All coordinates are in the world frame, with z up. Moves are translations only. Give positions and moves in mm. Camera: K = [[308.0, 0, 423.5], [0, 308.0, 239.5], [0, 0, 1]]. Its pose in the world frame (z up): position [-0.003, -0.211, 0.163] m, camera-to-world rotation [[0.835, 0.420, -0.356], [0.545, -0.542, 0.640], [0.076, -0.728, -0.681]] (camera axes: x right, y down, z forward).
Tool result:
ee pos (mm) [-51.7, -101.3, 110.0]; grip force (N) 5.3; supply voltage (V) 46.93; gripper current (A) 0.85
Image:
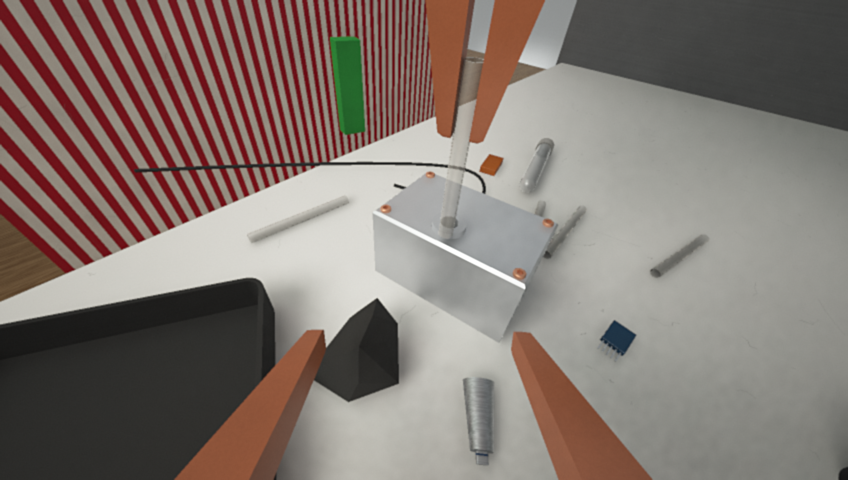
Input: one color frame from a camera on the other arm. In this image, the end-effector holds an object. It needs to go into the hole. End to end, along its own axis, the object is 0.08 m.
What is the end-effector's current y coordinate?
-101.3
